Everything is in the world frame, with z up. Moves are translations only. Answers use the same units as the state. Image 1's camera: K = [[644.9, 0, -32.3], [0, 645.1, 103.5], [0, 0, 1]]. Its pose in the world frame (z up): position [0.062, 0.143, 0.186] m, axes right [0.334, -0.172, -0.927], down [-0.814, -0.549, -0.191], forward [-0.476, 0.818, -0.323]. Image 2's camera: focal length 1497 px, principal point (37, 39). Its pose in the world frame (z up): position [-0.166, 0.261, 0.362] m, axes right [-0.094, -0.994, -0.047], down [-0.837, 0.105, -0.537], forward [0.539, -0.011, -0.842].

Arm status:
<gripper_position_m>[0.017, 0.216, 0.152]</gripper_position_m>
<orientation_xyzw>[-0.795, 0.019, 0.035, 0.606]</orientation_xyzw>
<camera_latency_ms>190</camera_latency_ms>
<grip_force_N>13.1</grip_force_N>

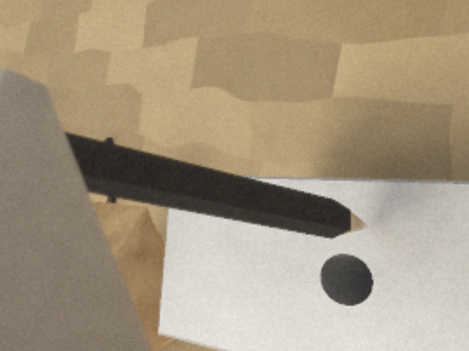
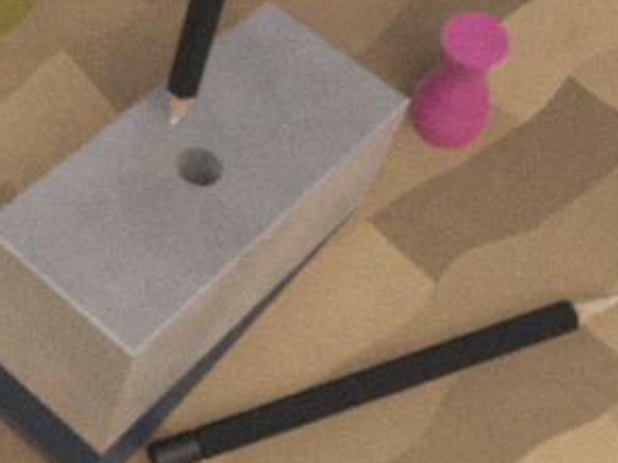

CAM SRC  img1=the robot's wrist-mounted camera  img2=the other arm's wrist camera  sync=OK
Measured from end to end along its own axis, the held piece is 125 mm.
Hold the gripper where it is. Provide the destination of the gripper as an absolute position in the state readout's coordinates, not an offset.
[0.017, 0.216, 0.152]
